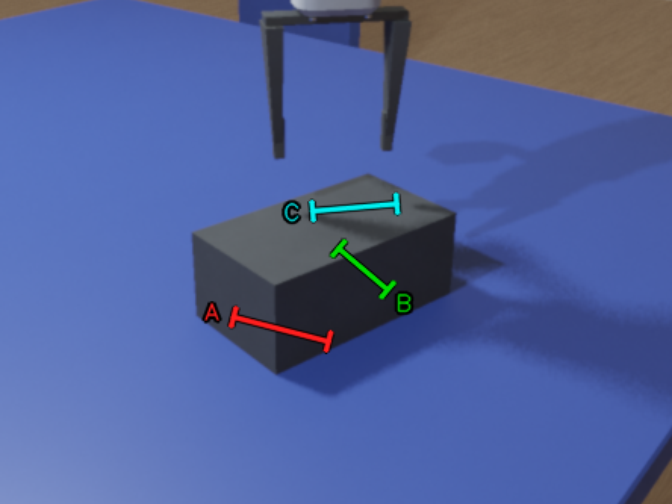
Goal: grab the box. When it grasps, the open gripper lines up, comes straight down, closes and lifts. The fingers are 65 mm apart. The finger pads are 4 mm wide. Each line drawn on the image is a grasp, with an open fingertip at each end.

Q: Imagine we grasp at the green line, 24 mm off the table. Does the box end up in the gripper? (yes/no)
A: no
